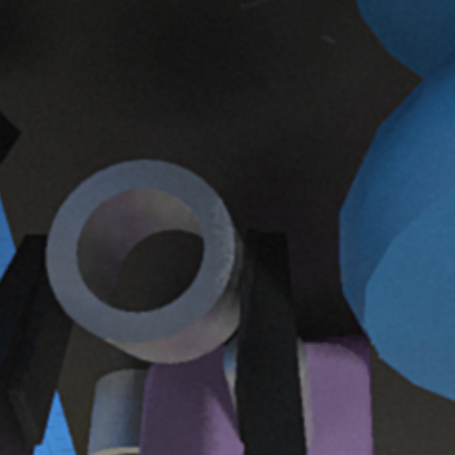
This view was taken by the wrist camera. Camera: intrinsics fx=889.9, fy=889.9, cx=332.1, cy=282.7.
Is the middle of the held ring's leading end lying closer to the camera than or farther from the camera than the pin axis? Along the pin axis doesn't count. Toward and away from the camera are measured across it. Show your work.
Leading end at (171, 282), pin at (264, 355)
Gap along the axis ≈ 14.1 mm
Pushed straight on, it lands at (185, 325)
Its miss has a component of 48.8 px farther from the camera
Scale that way ≈ 5.45 px/mm
Offset = 48.8 / 5.45 = 9.0 mm
So: farther

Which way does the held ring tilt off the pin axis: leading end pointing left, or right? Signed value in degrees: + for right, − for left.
6

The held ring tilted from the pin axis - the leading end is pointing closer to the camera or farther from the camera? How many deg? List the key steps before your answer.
Leading end at (171, 282)
10 mm back along its center line: (156, 267)
If it were straight, that would be at (159, 247)
The difference has a component of 16.6 px closer to the camera
At about 5.96 px/mm, that's 16.6 / 5.96 = 2.8 mm
Its tail end leans asin(2.8 / 10) = 16° that way, so its leading end points farther from the camera
So: farther, 16°

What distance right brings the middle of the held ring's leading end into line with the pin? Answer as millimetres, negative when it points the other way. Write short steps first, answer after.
Leading end at (171, 282), pin at (264, 355)
Gap along the axis ≈ 14.1 mm
Pushed straight on, it lands at (185, 325)
Its miss has a component of 68.8 px left
Scale that way ≈ 6.19 px/mm
Offset = 68.8 / 6.19 = 11.1 mm
So: 11.1
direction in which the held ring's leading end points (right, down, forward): [0.03, 0.22, 0.98]
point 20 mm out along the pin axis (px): (253, 294)
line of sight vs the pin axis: 26°
